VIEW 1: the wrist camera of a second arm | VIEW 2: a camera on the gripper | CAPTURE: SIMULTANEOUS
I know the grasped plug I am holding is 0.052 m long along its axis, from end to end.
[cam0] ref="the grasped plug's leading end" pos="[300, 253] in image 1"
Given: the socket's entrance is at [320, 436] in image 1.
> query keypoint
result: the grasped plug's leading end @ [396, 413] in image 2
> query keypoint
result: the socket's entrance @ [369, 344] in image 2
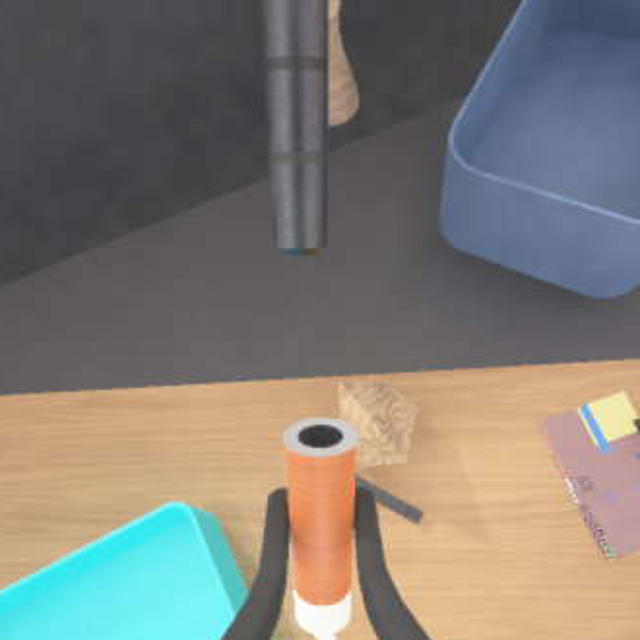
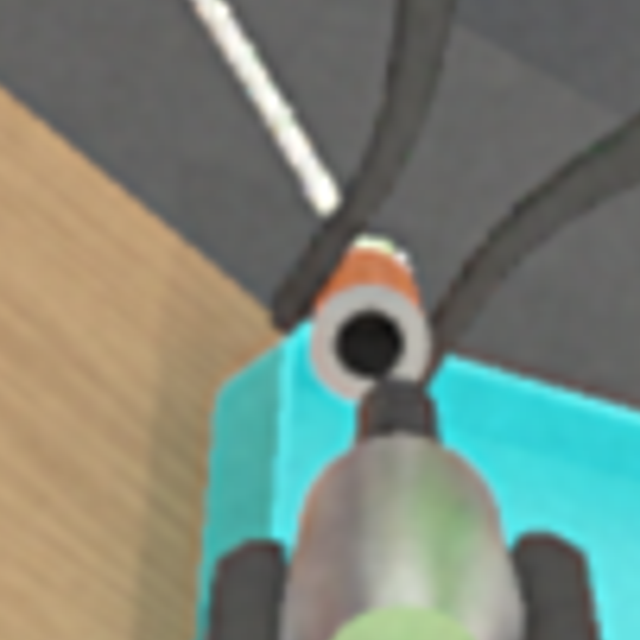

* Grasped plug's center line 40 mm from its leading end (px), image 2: [401, 593]
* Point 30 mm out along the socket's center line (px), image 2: [373, 417]
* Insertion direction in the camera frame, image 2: [-0.04, -0.26, 0.96]
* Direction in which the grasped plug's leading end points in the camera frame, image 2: [-0.02, -0.28, 0.96]
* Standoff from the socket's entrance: 0.025 m
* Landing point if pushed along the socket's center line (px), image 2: [389, 352]
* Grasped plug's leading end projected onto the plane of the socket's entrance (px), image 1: [306, 438]
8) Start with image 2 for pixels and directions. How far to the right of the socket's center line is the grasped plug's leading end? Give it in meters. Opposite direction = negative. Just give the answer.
0.002
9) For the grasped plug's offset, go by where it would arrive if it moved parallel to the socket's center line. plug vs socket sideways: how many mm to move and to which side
2 mm, left
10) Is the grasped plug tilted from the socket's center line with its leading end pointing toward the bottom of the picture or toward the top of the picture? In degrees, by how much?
Up, 1°
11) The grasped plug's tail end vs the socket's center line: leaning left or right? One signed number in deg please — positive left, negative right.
1
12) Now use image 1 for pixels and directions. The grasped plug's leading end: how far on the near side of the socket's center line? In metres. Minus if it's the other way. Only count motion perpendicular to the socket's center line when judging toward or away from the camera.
0.000
